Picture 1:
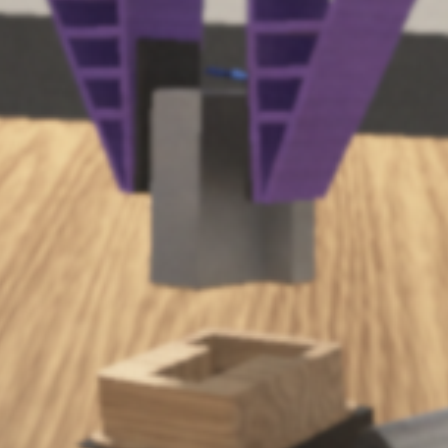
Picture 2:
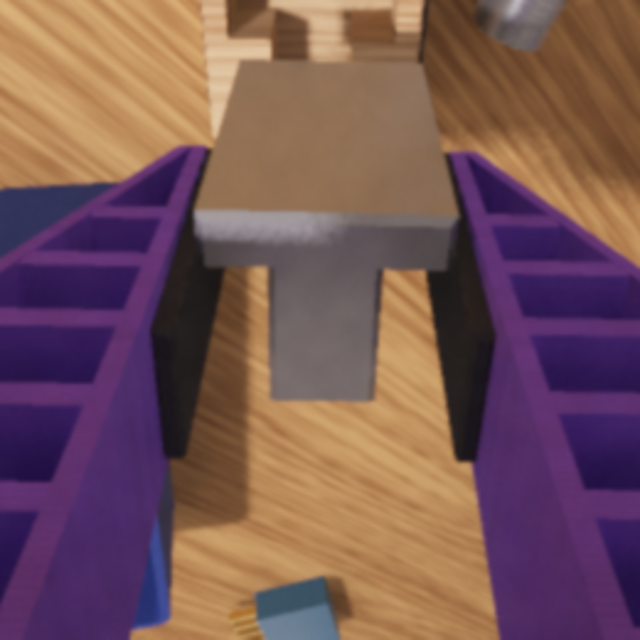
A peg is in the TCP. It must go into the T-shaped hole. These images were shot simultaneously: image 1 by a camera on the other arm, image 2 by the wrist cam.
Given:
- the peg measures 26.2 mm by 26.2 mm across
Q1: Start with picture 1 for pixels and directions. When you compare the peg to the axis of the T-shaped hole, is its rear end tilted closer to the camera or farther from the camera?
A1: farther
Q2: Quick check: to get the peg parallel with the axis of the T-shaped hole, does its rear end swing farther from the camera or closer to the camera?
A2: closer
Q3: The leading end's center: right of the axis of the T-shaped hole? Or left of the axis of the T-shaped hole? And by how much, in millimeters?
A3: right, 1 mm
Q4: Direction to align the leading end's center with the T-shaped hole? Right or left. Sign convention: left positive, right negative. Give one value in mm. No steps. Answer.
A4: +1
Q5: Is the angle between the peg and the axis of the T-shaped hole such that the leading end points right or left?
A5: left
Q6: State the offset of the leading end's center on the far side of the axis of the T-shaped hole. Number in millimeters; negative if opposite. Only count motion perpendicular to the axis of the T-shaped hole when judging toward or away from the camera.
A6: -4
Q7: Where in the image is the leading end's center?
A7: (219, 283)
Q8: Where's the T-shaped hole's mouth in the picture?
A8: (219, 358)
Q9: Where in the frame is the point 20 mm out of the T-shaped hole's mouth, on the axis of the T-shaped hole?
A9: (210, 256)
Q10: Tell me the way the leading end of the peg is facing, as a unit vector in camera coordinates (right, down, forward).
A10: [-0.01, 1.00, -0.09]
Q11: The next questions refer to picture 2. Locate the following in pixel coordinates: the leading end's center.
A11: (329, 136)
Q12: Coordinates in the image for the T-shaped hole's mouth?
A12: (311, 67)
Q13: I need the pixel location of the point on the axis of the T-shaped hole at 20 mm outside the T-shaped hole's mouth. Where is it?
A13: (304, 145)
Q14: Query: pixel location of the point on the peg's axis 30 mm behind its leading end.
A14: (325, 273)
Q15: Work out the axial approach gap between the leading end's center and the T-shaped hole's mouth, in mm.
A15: 15 mm
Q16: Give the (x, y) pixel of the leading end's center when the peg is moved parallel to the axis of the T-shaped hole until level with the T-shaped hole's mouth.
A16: (331, 78)
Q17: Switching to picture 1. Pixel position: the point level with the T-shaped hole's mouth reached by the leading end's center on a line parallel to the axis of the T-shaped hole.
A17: (226, 363)
